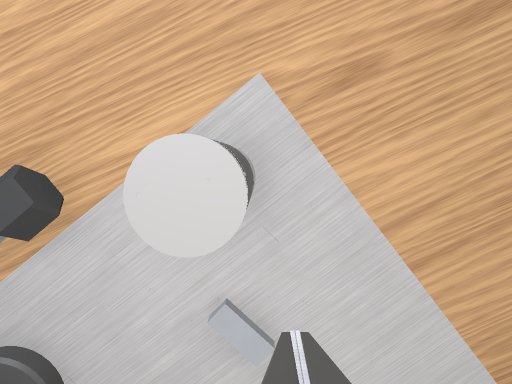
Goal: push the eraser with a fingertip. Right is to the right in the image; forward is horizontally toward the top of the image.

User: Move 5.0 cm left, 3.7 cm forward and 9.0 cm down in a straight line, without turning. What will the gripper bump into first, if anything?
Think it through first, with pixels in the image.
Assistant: Path of the gripper's tip: (294, 353) to (196, 209)
Height above the table: 16.7 cm to 7.6 cm
After 5.5 cm, a finger hits the can at (215, 249).
Answer: The can
